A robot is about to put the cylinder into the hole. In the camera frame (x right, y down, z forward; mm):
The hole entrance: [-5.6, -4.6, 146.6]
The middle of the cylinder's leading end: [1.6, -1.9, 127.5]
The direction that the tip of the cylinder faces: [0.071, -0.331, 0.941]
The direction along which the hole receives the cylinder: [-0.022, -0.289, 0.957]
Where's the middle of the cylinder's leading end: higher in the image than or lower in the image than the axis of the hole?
higher
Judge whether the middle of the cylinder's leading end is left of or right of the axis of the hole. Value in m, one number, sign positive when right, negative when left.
0.0067
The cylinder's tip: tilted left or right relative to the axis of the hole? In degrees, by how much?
right, 5°
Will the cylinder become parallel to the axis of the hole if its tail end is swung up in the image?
yes
